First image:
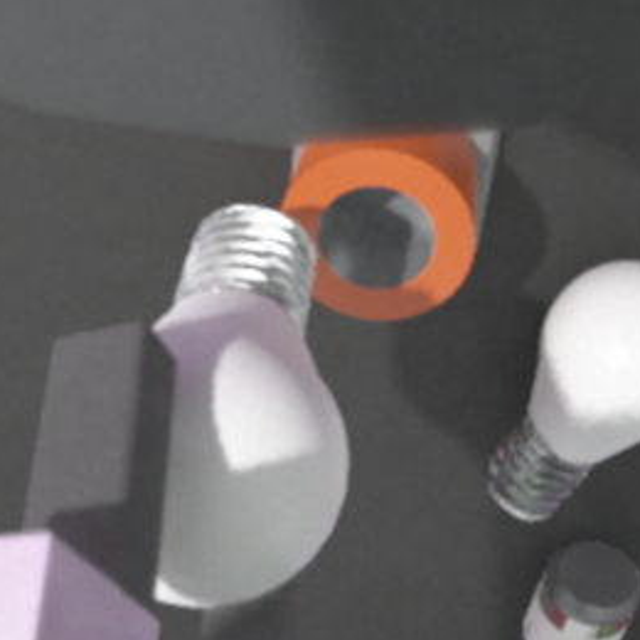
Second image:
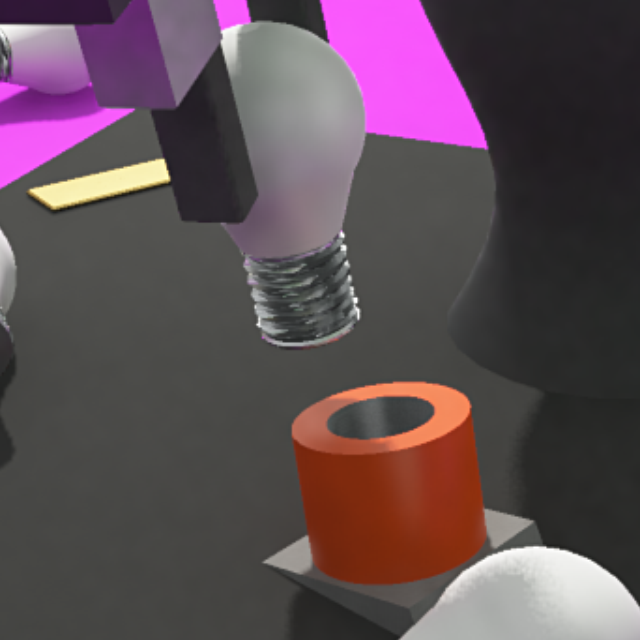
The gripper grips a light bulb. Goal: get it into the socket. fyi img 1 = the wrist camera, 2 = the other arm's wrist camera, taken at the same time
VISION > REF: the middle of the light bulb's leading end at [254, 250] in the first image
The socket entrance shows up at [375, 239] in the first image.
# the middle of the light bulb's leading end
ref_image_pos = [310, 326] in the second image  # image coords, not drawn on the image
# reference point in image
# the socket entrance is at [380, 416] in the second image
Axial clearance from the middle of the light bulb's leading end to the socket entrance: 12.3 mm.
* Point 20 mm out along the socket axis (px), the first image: [360, 319]
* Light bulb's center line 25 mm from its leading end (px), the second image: [280, 188]
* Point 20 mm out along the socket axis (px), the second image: [363, 298]
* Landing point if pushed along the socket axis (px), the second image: [321, 396]
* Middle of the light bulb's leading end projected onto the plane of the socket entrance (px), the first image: [271, 206]
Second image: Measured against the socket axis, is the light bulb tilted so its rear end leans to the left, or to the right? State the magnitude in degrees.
3° left
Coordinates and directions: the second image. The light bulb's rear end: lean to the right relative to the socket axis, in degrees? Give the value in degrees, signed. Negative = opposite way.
-3
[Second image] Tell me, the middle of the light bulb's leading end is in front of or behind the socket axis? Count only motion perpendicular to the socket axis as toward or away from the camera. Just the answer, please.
Behind
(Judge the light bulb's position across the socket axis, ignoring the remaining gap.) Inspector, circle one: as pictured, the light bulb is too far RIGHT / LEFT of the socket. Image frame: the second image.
Left
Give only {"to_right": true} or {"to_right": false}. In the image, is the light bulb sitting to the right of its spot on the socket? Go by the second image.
{"to_right": false}
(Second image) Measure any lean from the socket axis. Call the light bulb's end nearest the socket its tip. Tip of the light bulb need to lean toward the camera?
Yes
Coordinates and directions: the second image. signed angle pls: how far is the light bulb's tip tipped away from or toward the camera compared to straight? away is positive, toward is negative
+8°
